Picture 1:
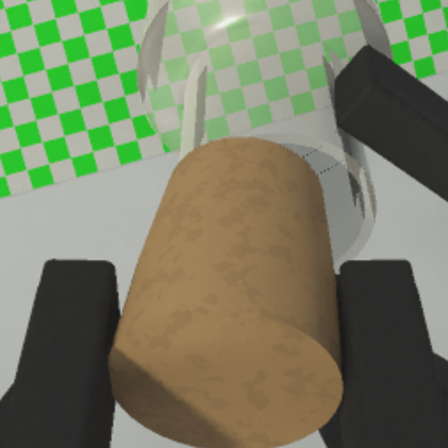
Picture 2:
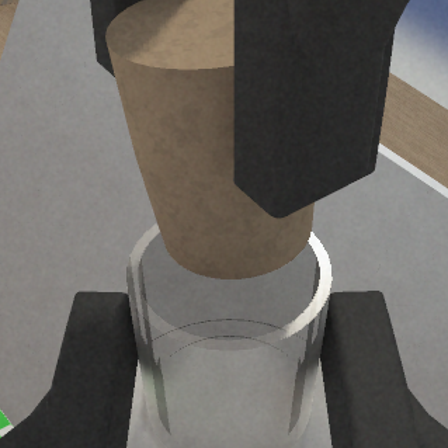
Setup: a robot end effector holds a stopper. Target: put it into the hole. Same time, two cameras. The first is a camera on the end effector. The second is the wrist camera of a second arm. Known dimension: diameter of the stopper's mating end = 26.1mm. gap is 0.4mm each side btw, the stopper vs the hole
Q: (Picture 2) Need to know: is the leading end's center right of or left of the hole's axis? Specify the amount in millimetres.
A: 1.2 mm right

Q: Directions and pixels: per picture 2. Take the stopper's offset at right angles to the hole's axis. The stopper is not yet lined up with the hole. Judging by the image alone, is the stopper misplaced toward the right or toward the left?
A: Toward the right

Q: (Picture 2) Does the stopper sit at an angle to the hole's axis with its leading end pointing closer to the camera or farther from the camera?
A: Closer

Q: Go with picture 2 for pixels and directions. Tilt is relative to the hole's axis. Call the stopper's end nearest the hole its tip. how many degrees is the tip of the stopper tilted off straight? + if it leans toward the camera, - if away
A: +2°

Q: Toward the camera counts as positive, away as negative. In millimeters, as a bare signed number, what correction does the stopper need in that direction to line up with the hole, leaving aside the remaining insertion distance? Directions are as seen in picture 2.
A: 6.8

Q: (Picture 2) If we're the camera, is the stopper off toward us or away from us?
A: away from us
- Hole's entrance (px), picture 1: (276, 217)
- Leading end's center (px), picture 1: (245, 200)
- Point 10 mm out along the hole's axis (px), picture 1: (279, 260)
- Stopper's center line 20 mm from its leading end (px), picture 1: (233, 300)
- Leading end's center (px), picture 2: (237, 227)
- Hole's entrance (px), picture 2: (229, 268)
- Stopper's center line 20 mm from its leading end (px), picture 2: (224, 115)
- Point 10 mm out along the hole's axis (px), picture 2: (228, 218)
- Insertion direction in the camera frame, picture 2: [0.00, 0.82, 0.58]
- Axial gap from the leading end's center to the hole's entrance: 2.2 mm
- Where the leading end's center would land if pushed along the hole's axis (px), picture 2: (237, 237)
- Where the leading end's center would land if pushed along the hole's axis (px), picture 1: (244, 191)

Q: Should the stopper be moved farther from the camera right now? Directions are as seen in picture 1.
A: Yes

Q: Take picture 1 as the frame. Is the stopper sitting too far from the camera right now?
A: No
